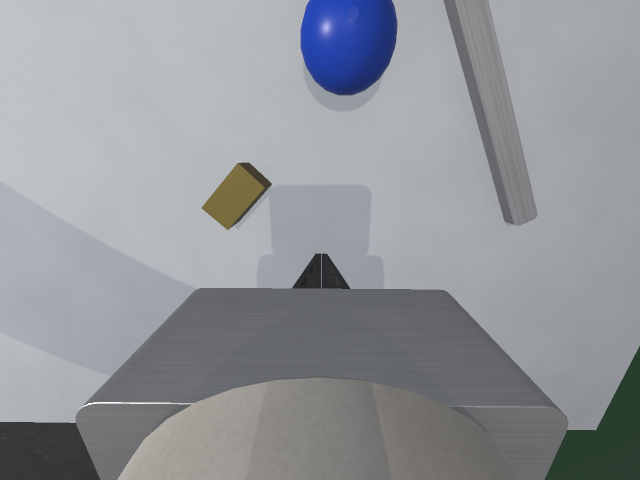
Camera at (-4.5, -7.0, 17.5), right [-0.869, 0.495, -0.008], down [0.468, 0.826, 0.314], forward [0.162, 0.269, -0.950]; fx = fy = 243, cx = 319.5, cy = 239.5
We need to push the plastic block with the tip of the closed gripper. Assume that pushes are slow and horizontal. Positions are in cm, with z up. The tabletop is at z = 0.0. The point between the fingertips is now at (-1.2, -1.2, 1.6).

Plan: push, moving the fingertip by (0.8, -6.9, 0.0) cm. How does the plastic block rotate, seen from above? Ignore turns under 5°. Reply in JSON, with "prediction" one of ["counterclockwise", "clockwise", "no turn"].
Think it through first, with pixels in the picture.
The push goes from (321, 258) to (257, 176).
In the picture, it goes mostly up.
The center of mass is at (238, 195).
The push's line passes right of the center of mass.
Pushing up, right of the center of mass, turns it counterclockwise.
Answer: {"prediction": "counterclockwise"}

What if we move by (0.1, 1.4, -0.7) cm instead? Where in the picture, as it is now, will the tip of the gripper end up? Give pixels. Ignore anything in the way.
(330, 270)
